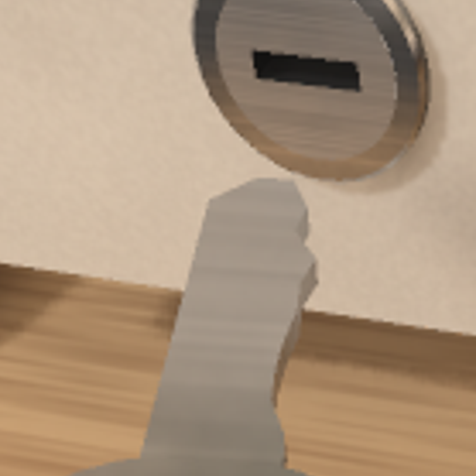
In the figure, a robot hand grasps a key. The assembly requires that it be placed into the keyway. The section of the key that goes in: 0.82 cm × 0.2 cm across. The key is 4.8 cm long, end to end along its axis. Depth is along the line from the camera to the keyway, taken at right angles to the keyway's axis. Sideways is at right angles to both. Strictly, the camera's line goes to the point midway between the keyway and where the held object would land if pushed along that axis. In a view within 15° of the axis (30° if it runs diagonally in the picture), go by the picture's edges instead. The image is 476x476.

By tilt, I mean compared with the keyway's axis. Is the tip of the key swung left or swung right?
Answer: It's swung left.
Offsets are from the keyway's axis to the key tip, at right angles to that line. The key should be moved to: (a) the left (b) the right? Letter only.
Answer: a
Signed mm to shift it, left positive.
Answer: 3 mm
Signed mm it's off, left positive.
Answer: -3 mm
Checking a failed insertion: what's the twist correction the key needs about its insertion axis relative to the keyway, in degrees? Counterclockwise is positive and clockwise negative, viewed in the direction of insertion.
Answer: 5°
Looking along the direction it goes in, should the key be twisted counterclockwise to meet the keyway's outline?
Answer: Yes.
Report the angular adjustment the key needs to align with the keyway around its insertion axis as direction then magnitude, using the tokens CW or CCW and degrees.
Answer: CCW 5
